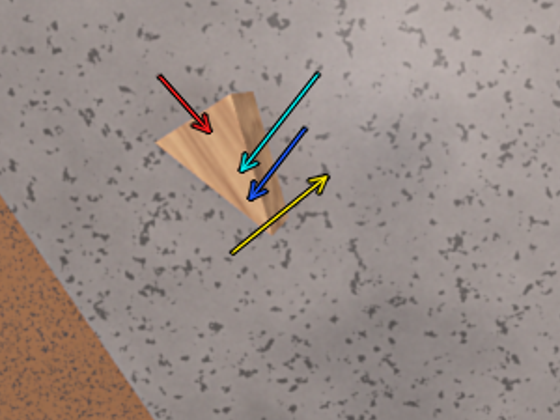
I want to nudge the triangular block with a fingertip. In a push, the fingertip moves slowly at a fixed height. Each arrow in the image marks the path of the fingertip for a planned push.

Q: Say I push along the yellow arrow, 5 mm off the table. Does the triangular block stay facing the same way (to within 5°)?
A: No
